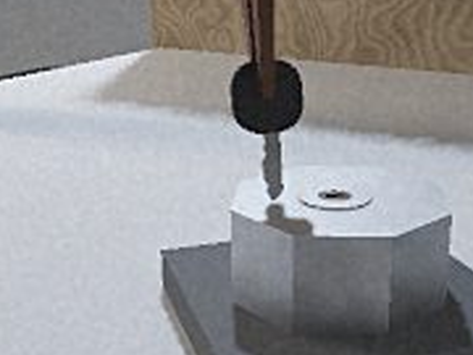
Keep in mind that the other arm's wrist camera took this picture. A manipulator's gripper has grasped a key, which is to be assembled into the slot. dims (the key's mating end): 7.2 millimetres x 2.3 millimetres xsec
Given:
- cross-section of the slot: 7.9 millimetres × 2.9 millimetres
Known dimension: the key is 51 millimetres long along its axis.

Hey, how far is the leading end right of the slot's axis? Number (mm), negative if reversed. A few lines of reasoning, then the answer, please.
Leading end at (273, 198), slot at (335, 195)
Gap along the axis ≈ 0.4 mm
Pushed straight in, it lands at (273, 199)
Its miss has a component of 61.1 px left
Scale that way ≈ 2.67 px/mm
Offset = 61.1 / 2.67 = 22.9 mm
=> -22.9
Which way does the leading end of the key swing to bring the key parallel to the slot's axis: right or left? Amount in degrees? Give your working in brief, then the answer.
Leading end at (273, 198)
30 mm back along its center line: (268, 118)
If it were straight, that would be at (273, 120)
The difference has a component of 5.7 px left
At about 2.76 px/mm, that's 5.7 / 2.76 = 2.1 mm
Its top leans asin(2.1 / 30) = 4° that way, so its leading end points right
=> Left, 4 degrees
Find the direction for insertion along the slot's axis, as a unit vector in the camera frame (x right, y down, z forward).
[-0.01, 0.95, 0.30]
